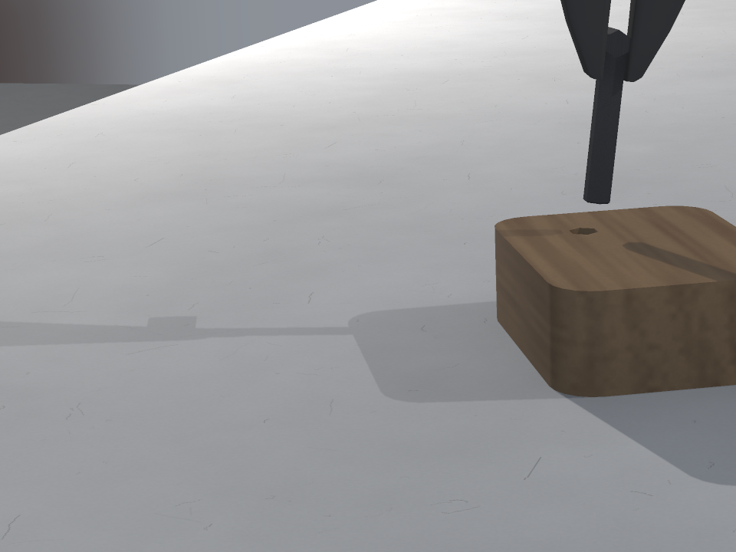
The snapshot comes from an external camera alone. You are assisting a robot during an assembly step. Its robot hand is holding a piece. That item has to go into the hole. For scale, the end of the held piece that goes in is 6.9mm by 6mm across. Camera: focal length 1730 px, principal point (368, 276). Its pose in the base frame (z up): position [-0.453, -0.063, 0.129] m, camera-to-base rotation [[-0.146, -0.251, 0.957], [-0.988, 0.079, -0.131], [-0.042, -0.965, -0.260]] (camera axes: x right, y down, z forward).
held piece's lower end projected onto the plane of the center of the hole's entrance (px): (596, 231)
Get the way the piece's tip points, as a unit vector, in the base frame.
[-0.04, 0.13, -0.99]
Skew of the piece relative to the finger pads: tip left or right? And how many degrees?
0 degrees
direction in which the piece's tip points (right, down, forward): [-0.08, 0.98, 0.20]
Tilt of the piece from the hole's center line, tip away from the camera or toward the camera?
toward
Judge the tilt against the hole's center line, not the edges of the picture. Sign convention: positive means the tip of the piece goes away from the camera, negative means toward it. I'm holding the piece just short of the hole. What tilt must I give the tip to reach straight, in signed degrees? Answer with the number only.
4
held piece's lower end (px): (596, 202)
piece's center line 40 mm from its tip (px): (613, 41)
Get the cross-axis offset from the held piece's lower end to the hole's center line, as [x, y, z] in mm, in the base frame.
[1.0, 3.1, 0.0]
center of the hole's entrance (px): (583, 231)
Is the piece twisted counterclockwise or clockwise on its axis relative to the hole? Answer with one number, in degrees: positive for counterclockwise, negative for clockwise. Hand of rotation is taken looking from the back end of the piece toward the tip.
-1
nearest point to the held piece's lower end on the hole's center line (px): (583, 202)
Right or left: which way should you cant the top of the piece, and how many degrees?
Left, 7 degrees
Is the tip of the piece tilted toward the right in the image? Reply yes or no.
no
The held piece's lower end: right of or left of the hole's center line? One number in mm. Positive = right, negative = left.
+3.2
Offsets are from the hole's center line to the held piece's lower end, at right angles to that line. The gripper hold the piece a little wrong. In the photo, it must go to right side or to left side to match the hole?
Left side
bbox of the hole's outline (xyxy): [569, 227, 597, 234]
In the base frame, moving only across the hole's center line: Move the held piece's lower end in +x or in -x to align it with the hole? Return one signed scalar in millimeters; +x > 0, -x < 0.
+1.0
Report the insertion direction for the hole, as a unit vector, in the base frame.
[0.00, 0.00, -1.00]
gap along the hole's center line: 7.4 mm
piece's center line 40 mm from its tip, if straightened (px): (595, 42)
